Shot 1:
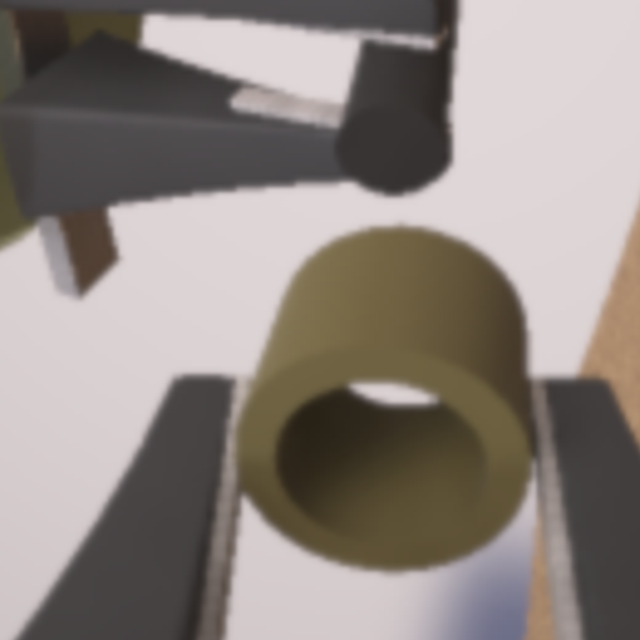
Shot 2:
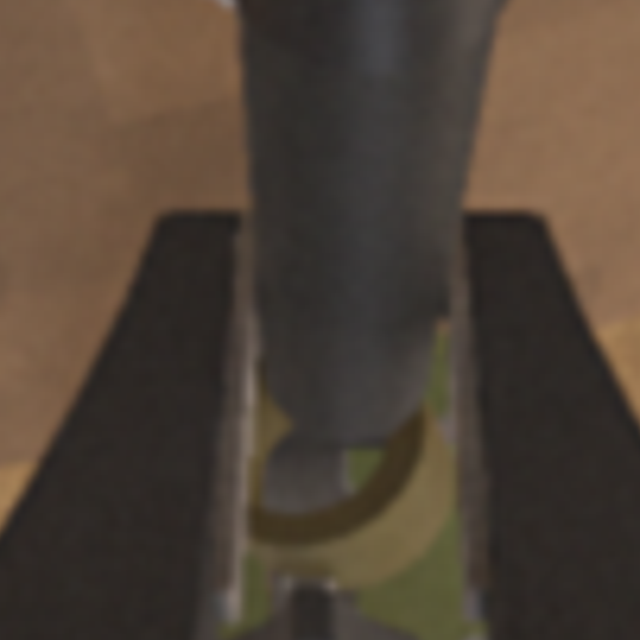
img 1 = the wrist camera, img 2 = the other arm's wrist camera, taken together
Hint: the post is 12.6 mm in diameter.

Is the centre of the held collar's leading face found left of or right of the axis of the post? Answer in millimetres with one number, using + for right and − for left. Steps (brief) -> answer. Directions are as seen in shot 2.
Leading end at [297, 426], post at [346, 366]
Gap along the axis ≈ 25.4 mm
Pushed straight on, it lands at [294, 327]
Its miss has a component of 53.0 px left
Scale that way ≈ 13.14 px/mm
Offset = 53.0 / 13.14 = 4.0 mm
Final answer: -4.0
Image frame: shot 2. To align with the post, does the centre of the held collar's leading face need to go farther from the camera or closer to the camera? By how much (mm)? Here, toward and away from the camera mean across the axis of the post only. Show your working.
Shot 2: leading end at [297, 426], post at [346, 366]
Shot 1: leading end at [402, 333], post at [390, 151]
Let g be the gap along the axis, d the offset away from shot 2's camera, and s the offset to the right in shot 2
s ≈ -4.0 mm
In shot 2 it looks 6.1 mm out along the axis: 0.35 g - 0.93 d - 0.05 s = 6.1
In shot 1 it looks 17.2 mm out along the axis: 0.57 g - 0.17 d - 0.8 s = 17.2
Solving: g = 25.5 mm, d = 3.3 mm
Final answer: closer, 3.3 mm
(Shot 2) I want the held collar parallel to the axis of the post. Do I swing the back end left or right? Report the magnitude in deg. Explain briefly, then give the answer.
Leading end at [297, 426]
20 mm back along its center line: [337, 480]
If it were straight, that would be at [298, 483]
The difference has a component of 39.0 px right
At about 9.69 px/mm, that's 39.0 / 9.69 = 4.0 mm
Its back end leans asin(4.0 / 20) = 12° that way, so its leading end points left
Final answer: left, 12°
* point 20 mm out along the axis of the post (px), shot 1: [371, 265]
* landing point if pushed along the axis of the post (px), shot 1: [421, 180]
